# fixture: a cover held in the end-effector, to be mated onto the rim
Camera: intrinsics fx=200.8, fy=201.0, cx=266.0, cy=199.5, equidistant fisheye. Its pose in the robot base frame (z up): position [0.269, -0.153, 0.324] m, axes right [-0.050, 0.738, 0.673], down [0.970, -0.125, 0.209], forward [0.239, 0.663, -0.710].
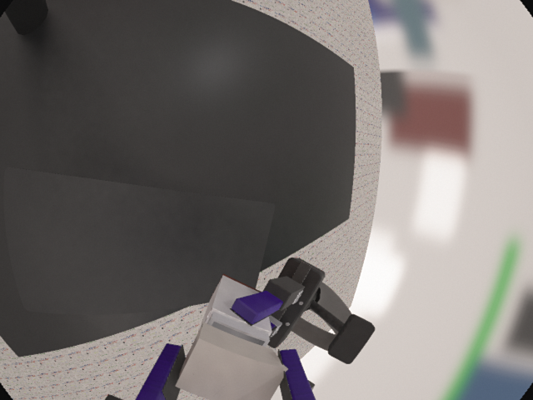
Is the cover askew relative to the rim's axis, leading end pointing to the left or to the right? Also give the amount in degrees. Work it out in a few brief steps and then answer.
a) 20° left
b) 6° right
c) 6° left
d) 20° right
Leading end at (228, 357)
30 mm back along its center line: (231, 378)
If it were straight, that would be at (224, 390)
The difference has a component of 5.5 px to the right
At about 1.88 px/mm, that's 5.5 / 1.88 = 2.9 mm
Its rear end leans asin(2.9 / 30) = 6° that way, so its leading end points to the left
=> c
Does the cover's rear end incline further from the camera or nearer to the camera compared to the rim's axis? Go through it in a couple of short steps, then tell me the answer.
Leading end at (228, 357)
30 mm back along its center line: (231, 378)
If it were straight, that would be at (224, 390)
The difference has a component of 9.8 px nearer to the camera
At about 1.02 px/mm, that's 9.8 / 1.02 = 9.6 mm
Its rear end leans asin(9.6 / 30) = 19° that way, so its leading end points further from the camera
=> Nearer
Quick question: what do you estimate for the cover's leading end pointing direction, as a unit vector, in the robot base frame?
[0.56, 0.39, -0.73]
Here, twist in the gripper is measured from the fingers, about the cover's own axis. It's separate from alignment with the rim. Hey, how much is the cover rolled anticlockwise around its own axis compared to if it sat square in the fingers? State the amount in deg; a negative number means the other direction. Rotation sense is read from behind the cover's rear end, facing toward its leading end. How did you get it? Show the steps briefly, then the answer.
Across its leading end, its midline runs from (193, 342) to (261, 368)
Square in the fingers, that would run from (190, 356) to (264, 356)
So it's rolled about 25° clockwise
=> -25
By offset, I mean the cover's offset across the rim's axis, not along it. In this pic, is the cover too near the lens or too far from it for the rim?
Too far
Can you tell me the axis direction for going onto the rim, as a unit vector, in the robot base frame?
[0.28, 0.58, -0.76]
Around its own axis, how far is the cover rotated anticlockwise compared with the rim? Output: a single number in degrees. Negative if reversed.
0
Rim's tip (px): (232, 344)
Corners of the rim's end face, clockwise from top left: (211, 317), (269, 340), (251, 365), (196, 344)
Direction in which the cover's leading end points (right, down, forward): [-0.23, 0.34, 0.91]
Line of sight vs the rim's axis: 39°
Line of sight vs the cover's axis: 25°
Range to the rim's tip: 15.6 cm
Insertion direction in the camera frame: [-0.10, 0.04, 0.99]
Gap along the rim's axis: 12.8 mm
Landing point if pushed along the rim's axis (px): (229, 346)
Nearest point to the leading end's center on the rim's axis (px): (231, 355)
